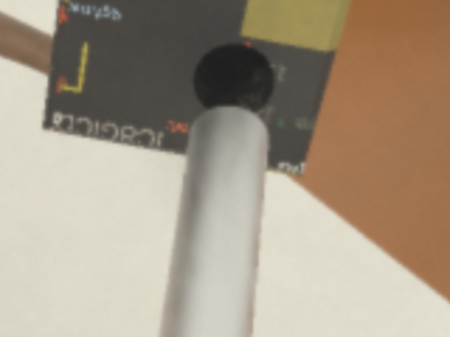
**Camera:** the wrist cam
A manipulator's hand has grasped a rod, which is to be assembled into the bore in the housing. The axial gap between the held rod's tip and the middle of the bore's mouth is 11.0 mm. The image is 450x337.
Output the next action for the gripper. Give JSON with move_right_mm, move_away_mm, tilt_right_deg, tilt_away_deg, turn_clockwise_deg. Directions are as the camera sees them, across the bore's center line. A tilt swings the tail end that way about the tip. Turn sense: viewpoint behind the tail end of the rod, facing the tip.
{"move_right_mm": 0.4, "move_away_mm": -3.0, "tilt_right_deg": 3, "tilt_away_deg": -9, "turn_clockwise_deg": 0}
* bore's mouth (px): [233, 81]
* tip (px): [229, 138]
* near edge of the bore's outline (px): [235, 43]
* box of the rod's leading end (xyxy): [189, 106, 268, 169]
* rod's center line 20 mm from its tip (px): [217, 238]
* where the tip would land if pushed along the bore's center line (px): [230, 101]
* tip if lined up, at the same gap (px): [232, 118]
